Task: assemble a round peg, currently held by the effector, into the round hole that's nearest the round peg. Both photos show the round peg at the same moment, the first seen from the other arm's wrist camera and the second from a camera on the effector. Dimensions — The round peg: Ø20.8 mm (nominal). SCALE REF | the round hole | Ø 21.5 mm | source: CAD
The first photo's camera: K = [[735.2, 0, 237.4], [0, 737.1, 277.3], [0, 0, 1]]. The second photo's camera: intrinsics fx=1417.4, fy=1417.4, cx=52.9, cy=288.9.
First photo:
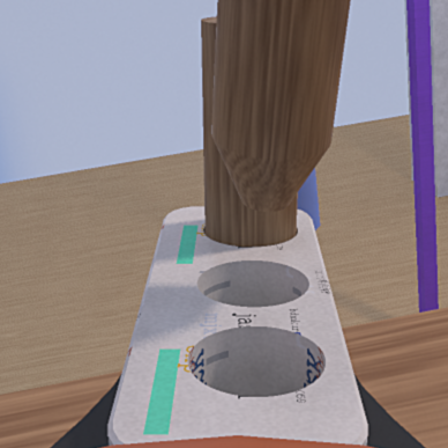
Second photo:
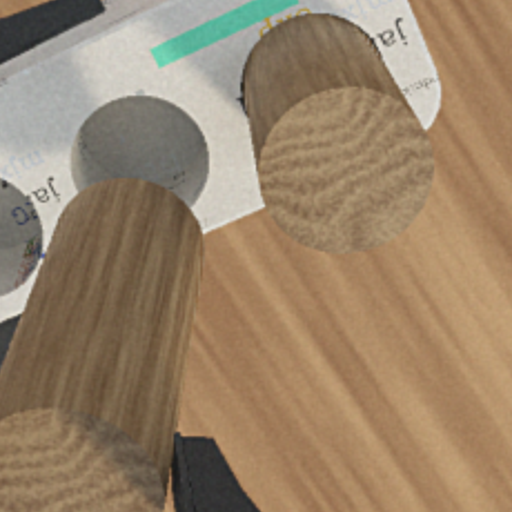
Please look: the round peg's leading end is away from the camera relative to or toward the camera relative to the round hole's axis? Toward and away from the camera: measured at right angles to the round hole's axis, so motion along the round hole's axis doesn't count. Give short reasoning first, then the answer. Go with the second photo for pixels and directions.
The second photo: tip at x=139, y=209, round hole at x=139, y=163
The first photo: tip at x=265, y=201, round hole at x=253, y=282
Let g be the gap along the axis, d the offset away from the second photo's camera, and s the offset to the right in the second photo
s ≈ 0.6 mm
In the second photo it looks 6.6 mm out along the axis: 0.28 g + 0.96 d = 6.6
In the first photo it looks 14.6 mm out along the axis: 0.91 g - 0.2 d + 0.36 s = 14.6
Solving: g = 16.3 mm, d = 2.1 mm
Answer: away
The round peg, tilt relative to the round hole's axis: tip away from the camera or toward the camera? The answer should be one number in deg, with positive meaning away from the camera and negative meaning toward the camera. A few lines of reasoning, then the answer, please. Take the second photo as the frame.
If it were straight, the round peg would be seen about 18° from end-on
It's seen about 25° from end-on
Its rear end leans 25 - 18 = 7° away from the camera, so its tip points toward the camera
Answer: -7
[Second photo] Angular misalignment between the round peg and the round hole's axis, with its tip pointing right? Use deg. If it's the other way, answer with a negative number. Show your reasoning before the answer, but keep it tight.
Tip at x=139, y=209
50 mm back along its center line: x=89, y=394
If it were straight, that would be at x=126, y=351
The difference has a component of 33.3 px left
At about 8.95 px/mm, that's 33.3 / 8.95 = 3.7 mm
Its rear end leans asin(3.7 / 50) = 4° that way, so its tip points right
Answer: 4
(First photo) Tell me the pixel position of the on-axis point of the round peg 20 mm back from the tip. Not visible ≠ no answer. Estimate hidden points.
x=275, y=92
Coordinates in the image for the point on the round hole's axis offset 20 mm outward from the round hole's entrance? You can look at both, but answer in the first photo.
x=254, y=180
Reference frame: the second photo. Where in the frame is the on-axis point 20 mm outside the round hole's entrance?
x=135, y=203
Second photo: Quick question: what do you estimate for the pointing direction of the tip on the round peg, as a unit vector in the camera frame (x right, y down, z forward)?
[0.16, -0.46, 0.87]
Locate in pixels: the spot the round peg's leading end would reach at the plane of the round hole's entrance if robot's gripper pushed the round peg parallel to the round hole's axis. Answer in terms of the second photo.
x=142, y=176
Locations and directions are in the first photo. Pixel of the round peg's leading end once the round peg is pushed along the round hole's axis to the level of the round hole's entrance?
x=264, y=283
